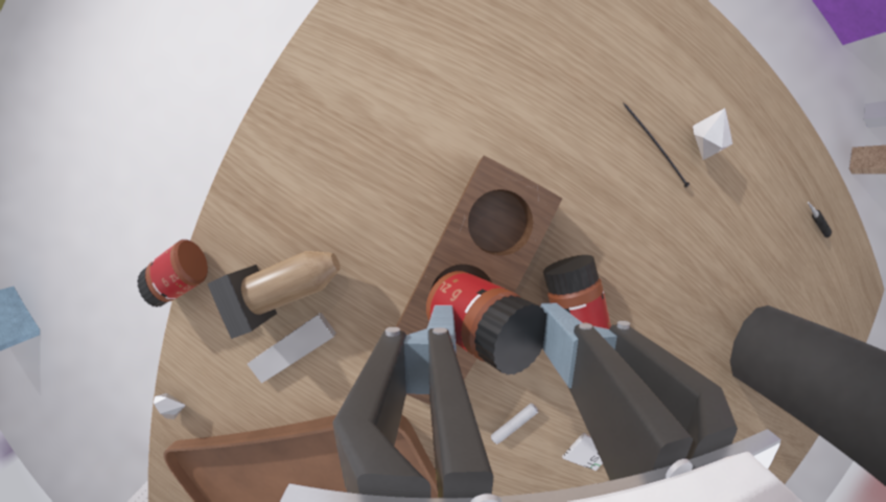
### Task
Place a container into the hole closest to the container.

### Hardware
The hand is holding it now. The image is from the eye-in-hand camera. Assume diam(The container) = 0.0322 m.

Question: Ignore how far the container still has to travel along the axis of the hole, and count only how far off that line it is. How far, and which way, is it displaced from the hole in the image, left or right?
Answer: 5.9 mm left

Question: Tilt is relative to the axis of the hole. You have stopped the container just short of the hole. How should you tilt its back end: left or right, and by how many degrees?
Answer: Left, 31°

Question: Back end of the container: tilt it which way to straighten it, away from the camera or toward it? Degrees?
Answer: Toward the camera, 12°
